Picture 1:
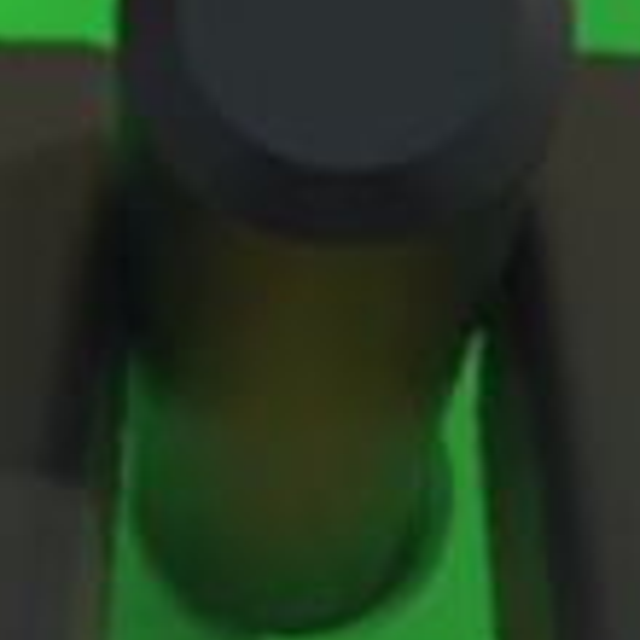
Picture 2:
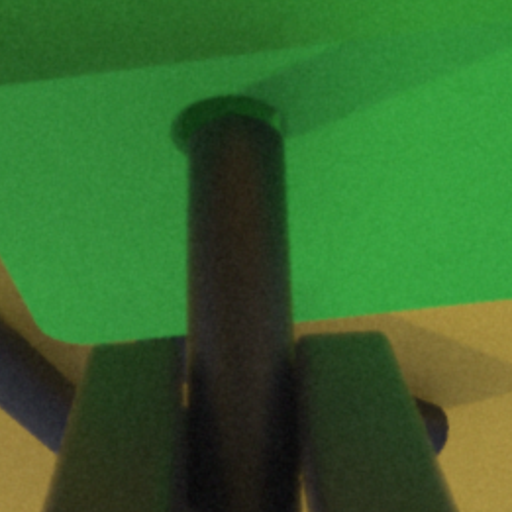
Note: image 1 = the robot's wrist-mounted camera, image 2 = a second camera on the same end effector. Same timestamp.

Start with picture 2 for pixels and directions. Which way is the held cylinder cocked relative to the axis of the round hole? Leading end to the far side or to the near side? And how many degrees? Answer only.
2° to the far side
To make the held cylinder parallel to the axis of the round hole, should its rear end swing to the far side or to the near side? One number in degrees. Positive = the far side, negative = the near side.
2
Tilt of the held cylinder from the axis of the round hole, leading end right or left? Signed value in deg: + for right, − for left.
1
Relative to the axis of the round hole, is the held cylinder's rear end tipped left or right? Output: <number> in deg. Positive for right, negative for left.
-1
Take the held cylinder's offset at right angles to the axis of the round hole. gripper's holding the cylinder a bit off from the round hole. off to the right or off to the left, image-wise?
to the right
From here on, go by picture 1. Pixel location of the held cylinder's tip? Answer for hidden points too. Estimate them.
[269, 496]
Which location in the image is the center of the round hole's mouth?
[289, 491]
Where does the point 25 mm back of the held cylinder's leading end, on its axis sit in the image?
[289, 376]
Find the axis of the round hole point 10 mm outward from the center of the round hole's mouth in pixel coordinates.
[294, 438]
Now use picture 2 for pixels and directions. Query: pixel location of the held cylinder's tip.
[235, 137]
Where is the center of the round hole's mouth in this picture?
[228, 131]
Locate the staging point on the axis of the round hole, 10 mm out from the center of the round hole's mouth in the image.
[230, 195]
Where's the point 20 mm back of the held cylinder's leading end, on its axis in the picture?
[238, 266]
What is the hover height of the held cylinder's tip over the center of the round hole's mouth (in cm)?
0.14
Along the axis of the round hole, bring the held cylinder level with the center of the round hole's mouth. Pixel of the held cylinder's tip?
[235, 128]
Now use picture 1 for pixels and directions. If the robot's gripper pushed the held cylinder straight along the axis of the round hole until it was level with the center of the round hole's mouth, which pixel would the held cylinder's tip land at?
[269, 503]
